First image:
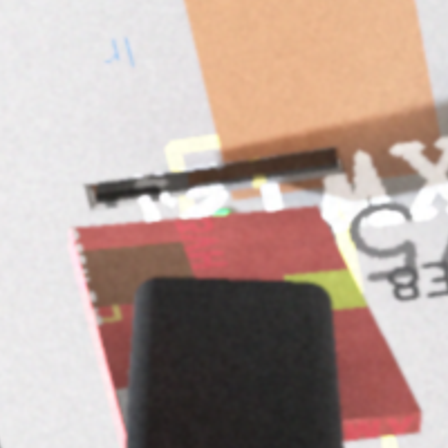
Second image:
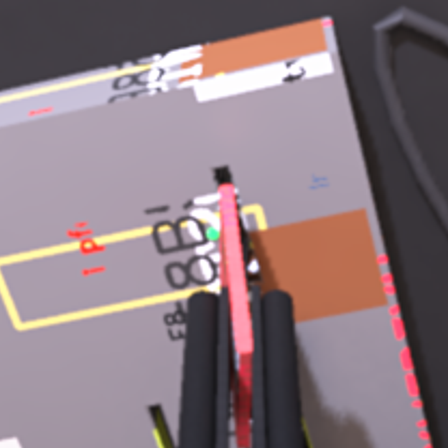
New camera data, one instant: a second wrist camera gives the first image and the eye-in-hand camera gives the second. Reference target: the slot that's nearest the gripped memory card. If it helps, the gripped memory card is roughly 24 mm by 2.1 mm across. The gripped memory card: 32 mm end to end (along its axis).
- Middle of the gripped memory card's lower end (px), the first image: [194, 224]
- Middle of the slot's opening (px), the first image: [213, 179]
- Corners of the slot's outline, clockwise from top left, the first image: [88, 187], [335, 149], [340, 170], [94, 207]
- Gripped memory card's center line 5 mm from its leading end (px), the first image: [206, 253]
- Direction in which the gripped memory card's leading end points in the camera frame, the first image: [-0.21, -0.32, 0.92]
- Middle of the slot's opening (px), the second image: [237, 227]
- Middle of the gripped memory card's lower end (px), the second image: [225, 235]
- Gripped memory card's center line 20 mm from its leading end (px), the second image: [236, 333]
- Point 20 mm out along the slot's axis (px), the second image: [237, 300]
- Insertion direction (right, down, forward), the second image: [0.02, -0.38, 0.92]
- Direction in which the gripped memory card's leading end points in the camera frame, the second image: [-0.08, -0.59, 0.80]
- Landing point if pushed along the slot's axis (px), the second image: [226, 220]
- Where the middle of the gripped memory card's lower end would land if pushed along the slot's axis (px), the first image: [196, 195]
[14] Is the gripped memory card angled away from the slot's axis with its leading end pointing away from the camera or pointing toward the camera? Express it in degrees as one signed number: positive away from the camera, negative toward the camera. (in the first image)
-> 6
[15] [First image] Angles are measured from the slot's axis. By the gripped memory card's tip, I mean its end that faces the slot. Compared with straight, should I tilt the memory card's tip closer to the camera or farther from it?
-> Closer to the camera.
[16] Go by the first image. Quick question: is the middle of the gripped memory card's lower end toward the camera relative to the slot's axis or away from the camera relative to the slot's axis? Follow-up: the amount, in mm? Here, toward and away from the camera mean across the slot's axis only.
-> 2.1 mm away
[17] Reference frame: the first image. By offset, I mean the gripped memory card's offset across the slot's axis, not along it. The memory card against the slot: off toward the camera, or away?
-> away
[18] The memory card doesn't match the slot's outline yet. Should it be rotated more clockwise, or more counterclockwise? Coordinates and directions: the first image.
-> It should be rotated more counterclockwise.
